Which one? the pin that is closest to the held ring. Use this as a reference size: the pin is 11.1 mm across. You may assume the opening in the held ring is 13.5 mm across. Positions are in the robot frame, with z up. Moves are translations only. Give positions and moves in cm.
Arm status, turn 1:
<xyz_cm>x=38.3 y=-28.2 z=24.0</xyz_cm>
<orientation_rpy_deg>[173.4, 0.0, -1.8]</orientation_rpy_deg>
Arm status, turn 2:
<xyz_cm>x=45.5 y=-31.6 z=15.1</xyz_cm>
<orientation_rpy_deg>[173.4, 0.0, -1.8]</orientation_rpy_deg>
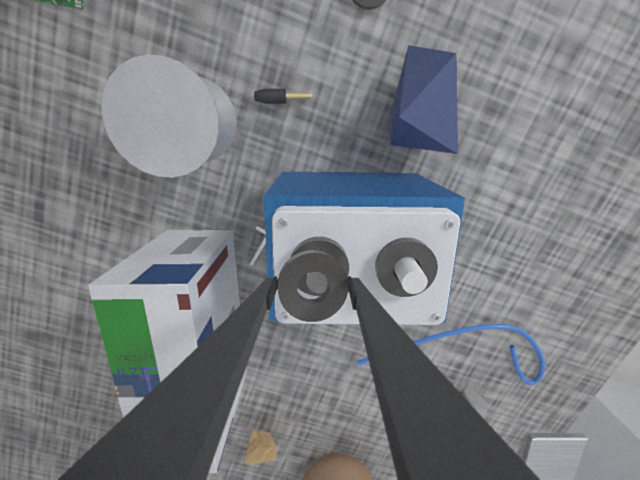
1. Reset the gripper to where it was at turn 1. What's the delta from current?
x=-7.2 y=3.4 z=8.9
